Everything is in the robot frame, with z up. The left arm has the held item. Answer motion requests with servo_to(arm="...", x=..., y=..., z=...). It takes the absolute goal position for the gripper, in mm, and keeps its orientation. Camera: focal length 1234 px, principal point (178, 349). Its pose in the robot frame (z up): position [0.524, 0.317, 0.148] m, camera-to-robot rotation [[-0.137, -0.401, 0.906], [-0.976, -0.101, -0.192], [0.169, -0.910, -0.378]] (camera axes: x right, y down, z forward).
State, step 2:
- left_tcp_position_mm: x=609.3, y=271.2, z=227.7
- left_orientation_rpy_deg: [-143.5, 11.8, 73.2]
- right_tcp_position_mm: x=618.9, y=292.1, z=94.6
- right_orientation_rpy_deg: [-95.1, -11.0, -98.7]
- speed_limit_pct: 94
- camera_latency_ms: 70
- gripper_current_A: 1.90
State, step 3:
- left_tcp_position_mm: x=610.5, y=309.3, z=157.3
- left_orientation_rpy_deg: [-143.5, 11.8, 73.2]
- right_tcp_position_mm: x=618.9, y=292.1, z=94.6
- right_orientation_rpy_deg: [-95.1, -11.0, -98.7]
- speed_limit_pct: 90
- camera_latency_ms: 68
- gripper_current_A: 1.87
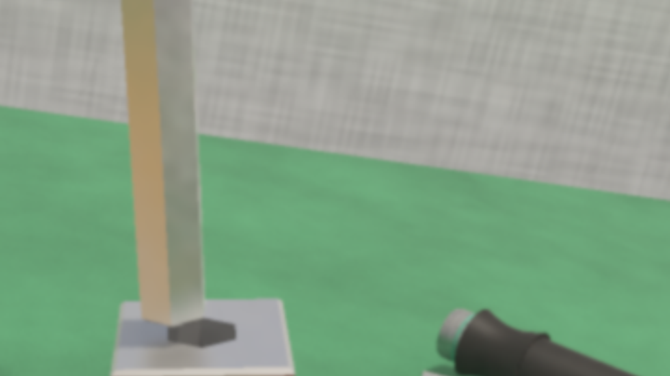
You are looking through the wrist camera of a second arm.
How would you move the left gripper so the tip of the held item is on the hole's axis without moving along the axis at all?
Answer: servo_to(arm="left", x=610.4, y=307.1, z=157.7)
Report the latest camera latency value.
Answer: 68 ms
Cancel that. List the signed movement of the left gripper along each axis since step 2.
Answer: x=1.2, y=38.1, z=-70.4
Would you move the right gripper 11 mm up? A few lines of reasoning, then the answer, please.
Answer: Now at x=618.9, y=292.1, z=94.6
Move by x=0.0, y=0.0, z=11.0
x: 618.9 + 0.0 = 618.9
y: 292.1 + 0.0 = 292.1
z: 94.6 + 11.0 = 105.6
Answer: servo_to(arm="right", x=618.9, y=292.1, z=105.6)
